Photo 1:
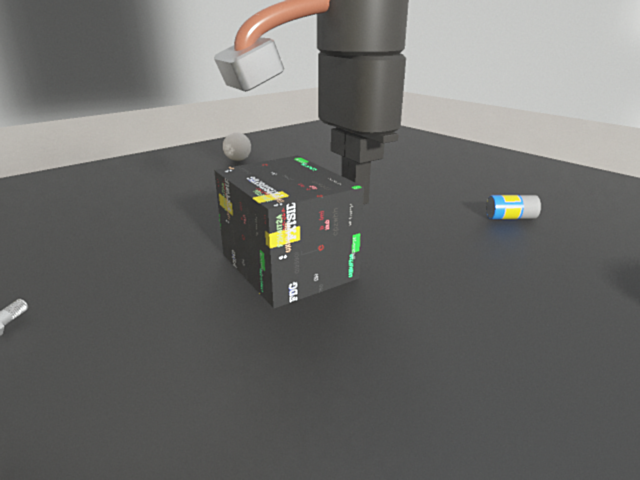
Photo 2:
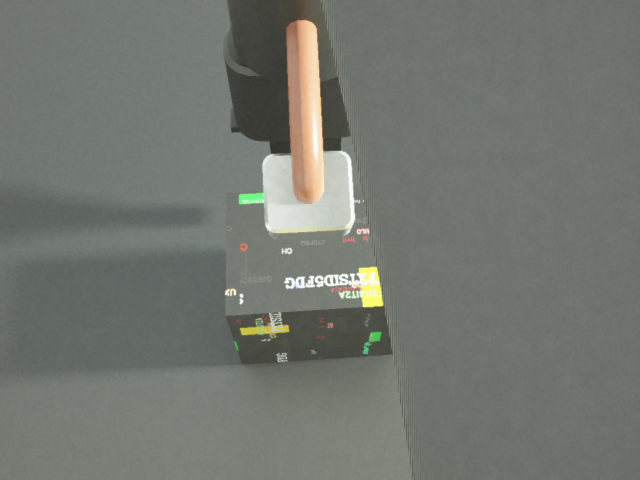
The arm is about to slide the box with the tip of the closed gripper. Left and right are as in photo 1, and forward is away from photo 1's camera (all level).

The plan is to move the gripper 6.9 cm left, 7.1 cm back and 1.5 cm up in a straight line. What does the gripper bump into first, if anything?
The box
